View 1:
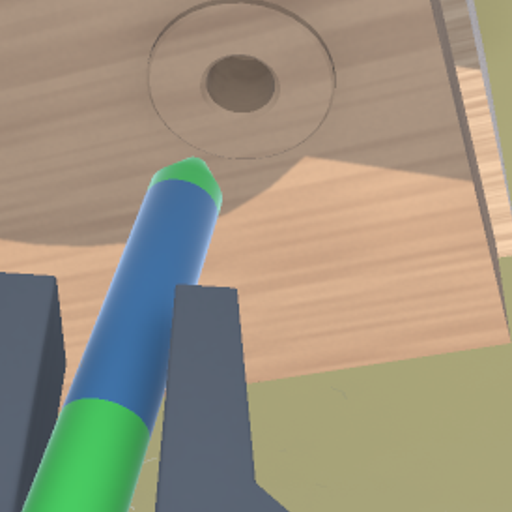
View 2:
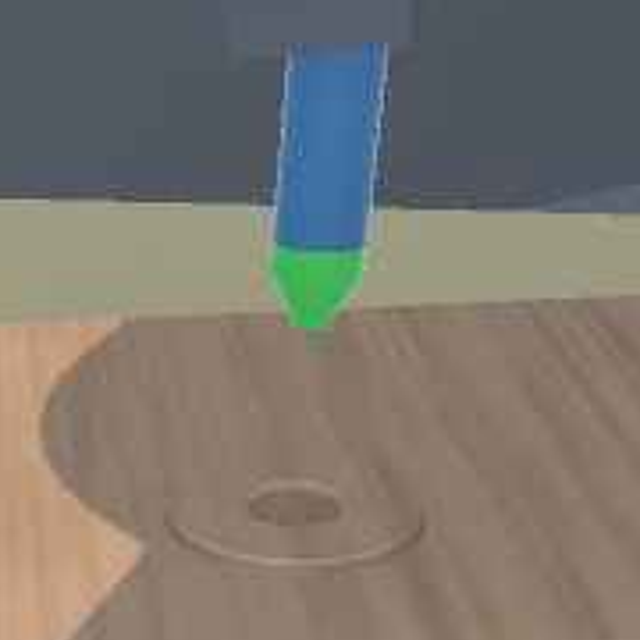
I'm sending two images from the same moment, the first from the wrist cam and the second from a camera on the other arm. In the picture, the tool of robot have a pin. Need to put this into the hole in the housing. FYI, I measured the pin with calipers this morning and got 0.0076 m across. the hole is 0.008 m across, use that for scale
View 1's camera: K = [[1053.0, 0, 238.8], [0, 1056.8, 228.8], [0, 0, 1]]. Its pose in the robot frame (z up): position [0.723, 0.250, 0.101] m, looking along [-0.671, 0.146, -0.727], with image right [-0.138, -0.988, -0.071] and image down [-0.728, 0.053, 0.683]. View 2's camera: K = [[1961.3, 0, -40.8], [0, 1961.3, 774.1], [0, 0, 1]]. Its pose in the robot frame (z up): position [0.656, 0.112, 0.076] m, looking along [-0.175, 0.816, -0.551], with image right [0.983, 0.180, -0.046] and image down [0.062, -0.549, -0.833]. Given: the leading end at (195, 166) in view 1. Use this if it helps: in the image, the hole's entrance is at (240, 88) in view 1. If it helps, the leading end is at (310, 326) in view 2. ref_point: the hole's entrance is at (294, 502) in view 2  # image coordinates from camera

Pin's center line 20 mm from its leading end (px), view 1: (148, 301)
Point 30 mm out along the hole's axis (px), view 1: (217, 275)
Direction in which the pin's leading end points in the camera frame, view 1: [0.18, -0.65, 0.73]
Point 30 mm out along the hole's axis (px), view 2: (313, 147)
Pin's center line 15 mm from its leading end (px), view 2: (329, 139)
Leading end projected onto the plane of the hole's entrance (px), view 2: (301, 484)
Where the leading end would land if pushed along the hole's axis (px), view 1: (207, 86)

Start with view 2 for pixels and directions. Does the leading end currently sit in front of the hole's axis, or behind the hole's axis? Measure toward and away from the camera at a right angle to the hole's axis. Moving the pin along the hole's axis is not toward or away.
Behind

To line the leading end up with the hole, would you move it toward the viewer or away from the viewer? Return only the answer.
Toward

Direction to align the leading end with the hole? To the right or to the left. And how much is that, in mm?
1 mm left

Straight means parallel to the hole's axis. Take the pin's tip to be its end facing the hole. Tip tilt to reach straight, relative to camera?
6° away from the camera.

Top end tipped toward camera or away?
away

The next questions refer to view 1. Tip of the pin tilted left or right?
Right

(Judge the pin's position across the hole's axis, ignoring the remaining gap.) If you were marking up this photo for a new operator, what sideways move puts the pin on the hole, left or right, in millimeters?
Right, 4 mm

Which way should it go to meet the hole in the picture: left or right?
Right
